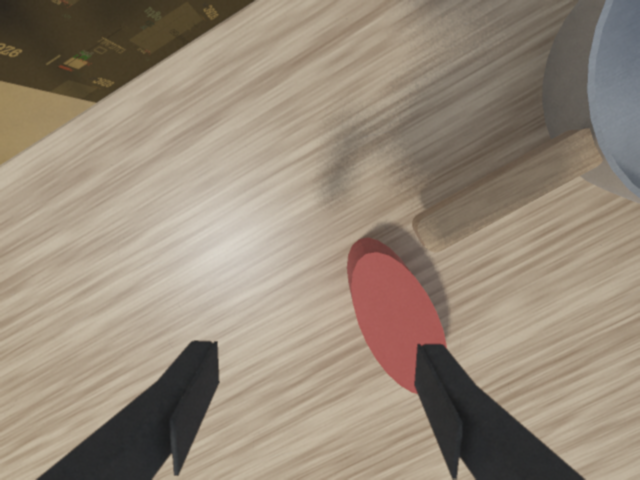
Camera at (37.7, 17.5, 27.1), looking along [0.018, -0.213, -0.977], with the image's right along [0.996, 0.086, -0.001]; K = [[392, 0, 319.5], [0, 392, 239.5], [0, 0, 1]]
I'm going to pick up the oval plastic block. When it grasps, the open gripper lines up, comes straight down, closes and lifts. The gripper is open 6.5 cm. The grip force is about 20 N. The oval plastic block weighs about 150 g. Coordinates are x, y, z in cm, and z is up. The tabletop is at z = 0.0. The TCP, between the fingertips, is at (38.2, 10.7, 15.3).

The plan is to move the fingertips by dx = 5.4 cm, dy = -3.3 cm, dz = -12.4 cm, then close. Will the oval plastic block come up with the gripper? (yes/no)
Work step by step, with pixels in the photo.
Open fingertips: (347, 316) and (445, 317)
Their height above the table: 2.9 cm
Way in: clear.
The fingers overlap it by 1.4 cm from their tips.
Width at the pads: 5.6 cm
Once gripped, the pads press on it about 15° from head-on.
Weight: about 150 g
Center of mass: (394, 313), 0.0 cm horizontally from the middle of where it's gripped
The pads can hold that.
Answer: yes

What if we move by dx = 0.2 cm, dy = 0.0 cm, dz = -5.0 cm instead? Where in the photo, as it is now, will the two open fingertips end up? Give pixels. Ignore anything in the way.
(250, 305) and (393, 307)

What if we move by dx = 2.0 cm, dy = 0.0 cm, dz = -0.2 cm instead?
(281, 363) and (473, 366)

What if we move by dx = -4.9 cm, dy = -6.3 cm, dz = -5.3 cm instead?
(143, 414) and (274, 415)

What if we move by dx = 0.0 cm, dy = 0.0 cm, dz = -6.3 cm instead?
(251, 295) and (384, 297)

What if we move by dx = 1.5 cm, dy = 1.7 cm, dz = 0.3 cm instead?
(265, 322) and (470, 325)

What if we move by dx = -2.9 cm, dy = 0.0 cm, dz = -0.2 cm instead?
(134, 352) and (328, 354)

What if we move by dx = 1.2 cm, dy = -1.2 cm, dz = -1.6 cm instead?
(259, 370) and (431, 372)
